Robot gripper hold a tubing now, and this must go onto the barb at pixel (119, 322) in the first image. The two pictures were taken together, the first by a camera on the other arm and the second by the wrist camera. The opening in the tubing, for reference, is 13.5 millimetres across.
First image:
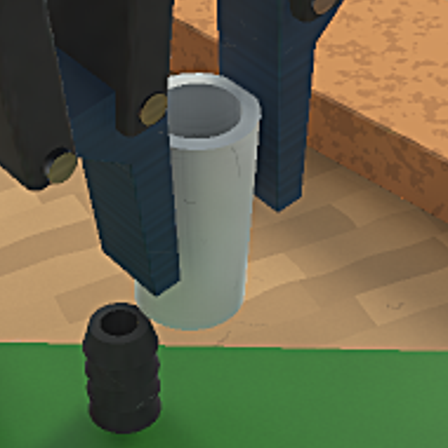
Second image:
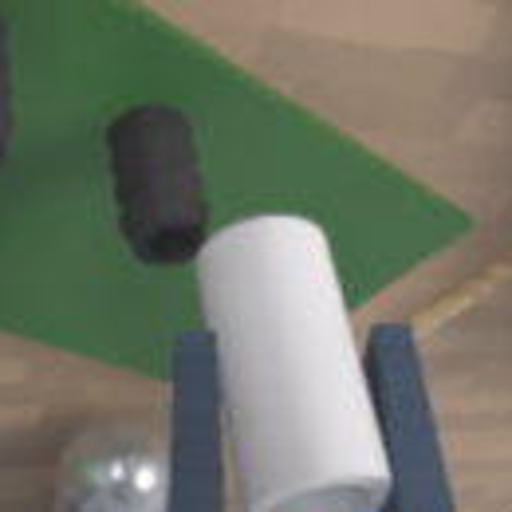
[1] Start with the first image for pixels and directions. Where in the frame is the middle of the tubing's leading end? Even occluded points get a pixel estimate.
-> [189, 292]

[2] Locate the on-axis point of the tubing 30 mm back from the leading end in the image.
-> [195, 150]

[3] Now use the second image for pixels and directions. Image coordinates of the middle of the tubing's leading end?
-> [260, 255]

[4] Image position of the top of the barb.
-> [169, 243]

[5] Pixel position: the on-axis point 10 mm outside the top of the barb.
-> [180, 302]

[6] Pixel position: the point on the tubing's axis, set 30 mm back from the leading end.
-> [306, 450]

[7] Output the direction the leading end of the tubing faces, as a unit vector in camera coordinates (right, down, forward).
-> [-0.20, -0.84, 0.50]

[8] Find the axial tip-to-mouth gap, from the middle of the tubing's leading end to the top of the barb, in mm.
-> 1.5 mm

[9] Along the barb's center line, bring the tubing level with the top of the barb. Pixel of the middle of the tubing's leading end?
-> [258, 246]

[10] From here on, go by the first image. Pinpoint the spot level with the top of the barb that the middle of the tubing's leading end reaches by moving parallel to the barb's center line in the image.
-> [189, 299]

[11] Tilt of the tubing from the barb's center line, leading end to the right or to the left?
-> left

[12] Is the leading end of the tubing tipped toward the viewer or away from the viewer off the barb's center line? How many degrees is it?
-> away, 2.8°

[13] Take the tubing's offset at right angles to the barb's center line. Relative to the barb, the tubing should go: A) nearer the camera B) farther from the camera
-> A

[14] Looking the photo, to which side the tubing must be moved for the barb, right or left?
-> Left

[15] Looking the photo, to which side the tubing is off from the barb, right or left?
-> Right
